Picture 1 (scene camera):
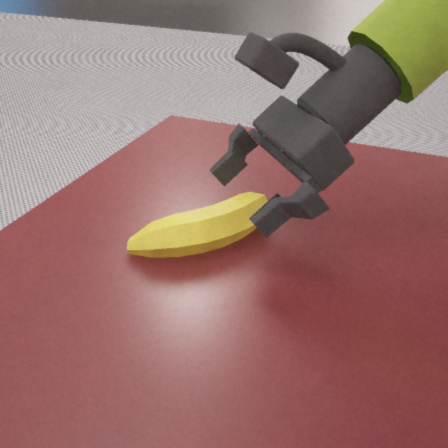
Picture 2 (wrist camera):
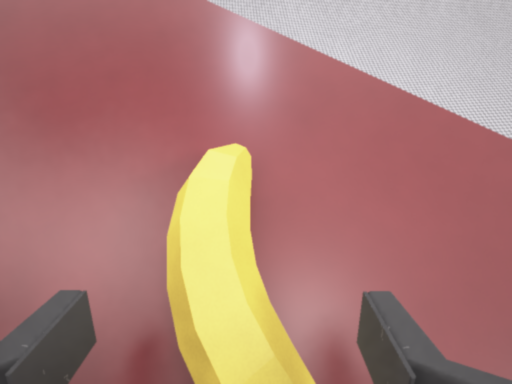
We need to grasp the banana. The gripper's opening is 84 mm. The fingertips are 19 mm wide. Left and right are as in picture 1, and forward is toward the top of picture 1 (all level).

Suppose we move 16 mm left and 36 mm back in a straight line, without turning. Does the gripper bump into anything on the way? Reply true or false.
false
